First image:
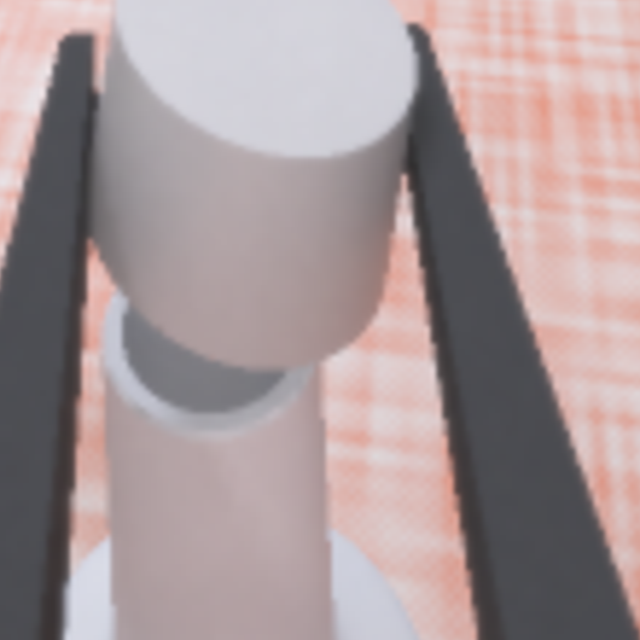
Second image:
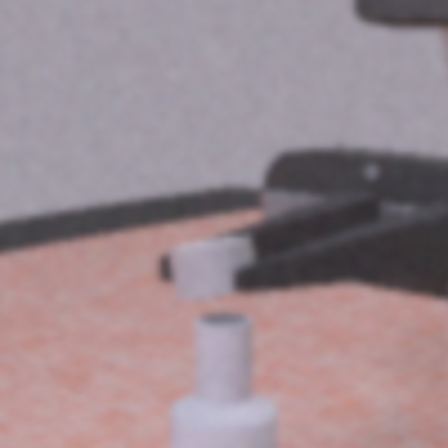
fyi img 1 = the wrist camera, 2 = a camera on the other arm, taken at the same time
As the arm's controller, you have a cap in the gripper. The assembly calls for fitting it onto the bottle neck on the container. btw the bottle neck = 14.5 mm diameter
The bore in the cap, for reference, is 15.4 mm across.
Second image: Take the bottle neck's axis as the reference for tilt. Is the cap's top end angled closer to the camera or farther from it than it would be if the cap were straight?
It's angled farther from the camera.

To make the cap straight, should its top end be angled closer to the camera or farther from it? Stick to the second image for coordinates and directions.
It should be angled closer to the camera.

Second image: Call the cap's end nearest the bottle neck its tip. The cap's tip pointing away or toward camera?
toward

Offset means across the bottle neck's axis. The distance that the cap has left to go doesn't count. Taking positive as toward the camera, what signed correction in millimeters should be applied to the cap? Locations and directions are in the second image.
+1.1 mm

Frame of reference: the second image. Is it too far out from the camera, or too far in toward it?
Too far out from the camera, 1.1 mm.

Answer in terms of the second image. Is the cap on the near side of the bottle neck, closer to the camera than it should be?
No

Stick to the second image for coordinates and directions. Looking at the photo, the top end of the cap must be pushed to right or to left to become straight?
right

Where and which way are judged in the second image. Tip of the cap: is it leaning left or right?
Right.

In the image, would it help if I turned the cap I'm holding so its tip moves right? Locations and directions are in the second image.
No

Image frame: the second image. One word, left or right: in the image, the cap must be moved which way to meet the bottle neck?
right
